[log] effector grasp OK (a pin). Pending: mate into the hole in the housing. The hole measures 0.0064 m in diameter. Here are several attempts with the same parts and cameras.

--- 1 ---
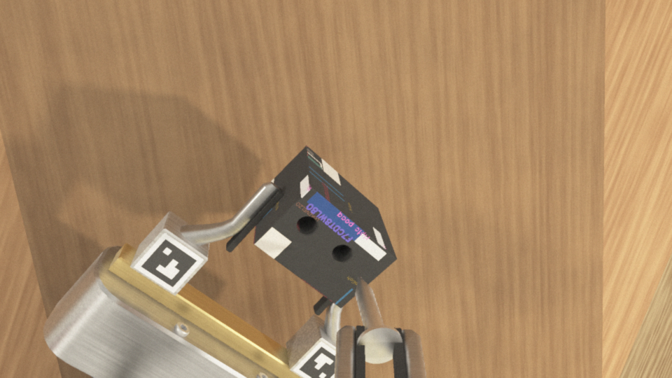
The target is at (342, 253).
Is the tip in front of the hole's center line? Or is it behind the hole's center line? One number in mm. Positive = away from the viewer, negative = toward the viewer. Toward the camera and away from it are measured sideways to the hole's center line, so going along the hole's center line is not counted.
0.8
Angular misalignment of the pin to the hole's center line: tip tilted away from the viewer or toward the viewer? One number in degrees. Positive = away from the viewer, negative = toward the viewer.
-0.7
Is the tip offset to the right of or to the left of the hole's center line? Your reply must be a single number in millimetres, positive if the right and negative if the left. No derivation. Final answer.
3.7
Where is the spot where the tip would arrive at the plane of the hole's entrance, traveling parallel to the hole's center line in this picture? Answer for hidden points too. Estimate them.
(353, 253)
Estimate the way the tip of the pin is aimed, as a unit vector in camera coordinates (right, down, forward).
[-0.13, -0.42, 0.90]

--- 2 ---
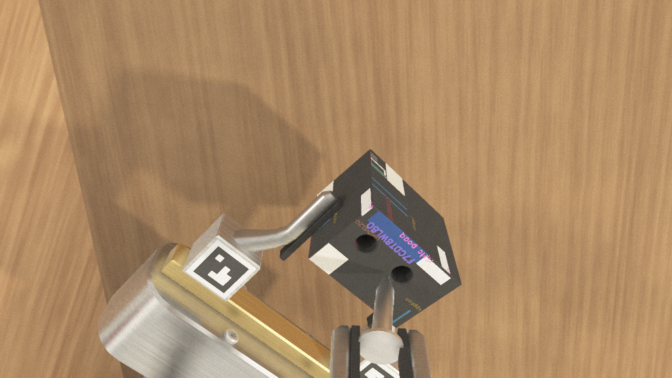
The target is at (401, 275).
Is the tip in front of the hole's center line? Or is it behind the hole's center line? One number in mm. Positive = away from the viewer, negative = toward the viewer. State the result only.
-1.3
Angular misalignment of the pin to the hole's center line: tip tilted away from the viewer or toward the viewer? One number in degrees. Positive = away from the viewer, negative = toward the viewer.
1.6
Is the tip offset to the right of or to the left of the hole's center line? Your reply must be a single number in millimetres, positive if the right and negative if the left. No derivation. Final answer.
-4.3
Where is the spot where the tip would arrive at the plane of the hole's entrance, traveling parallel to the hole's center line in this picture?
(386, 272)
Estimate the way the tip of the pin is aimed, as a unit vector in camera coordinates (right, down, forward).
[0.14, -0.48, 0.87]

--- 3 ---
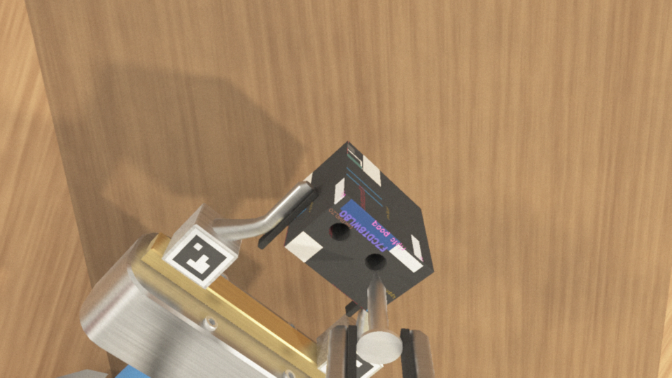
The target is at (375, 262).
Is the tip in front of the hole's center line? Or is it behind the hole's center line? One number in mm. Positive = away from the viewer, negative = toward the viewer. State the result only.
0.0
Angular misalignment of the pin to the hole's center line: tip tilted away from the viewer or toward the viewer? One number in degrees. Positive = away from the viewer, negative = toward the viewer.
0.0
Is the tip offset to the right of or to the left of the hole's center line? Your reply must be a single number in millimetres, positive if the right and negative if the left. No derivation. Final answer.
0.0
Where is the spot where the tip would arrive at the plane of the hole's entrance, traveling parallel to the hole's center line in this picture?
(375, 262)
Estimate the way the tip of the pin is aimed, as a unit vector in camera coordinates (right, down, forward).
[0.04, -0.49, 0.87]

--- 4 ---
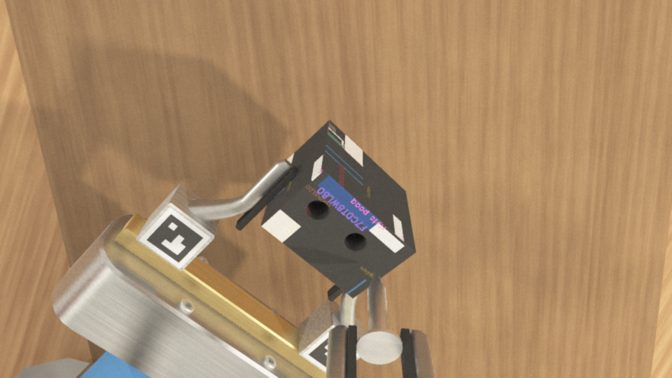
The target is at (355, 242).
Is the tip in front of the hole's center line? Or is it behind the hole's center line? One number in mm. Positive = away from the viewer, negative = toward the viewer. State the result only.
8.1
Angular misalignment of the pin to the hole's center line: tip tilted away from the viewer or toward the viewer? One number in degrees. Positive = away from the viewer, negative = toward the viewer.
0.0
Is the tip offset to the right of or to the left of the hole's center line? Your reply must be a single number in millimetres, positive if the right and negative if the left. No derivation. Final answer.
5.8
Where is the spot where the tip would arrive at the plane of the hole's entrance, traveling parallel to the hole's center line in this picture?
(375, 264)
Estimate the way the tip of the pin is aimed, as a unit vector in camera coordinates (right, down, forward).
[0.04, -0.49, 0.87]

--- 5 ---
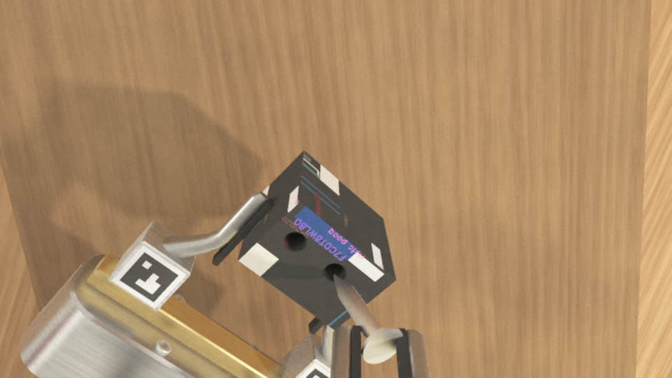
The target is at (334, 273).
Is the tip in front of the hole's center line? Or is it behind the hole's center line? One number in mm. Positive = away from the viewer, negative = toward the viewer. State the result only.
0.5
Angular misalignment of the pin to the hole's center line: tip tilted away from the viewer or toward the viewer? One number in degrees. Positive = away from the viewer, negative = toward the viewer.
-5.7
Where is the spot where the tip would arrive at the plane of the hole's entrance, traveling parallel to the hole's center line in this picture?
(334, 274)
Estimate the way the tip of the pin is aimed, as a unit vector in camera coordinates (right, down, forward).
[-0.42, -0.47, 0.77]

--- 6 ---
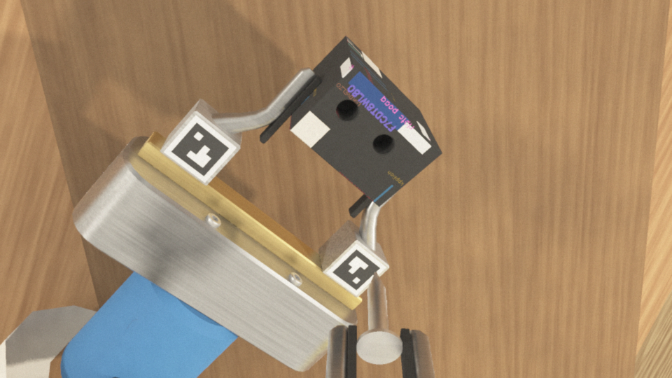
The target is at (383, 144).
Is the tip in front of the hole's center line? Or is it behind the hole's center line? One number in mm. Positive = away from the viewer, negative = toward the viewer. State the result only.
30.5
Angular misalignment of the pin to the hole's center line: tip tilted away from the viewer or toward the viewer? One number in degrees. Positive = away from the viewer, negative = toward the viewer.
1.1
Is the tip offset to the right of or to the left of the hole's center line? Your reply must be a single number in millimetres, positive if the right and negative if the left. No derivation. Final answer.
-10.2
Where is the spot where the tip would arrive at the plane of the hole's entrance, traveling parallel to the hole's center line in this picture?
(369, 234)
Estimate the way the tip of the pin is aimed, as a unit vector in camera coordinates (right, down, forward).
[0.04, -0.49, 0.87]
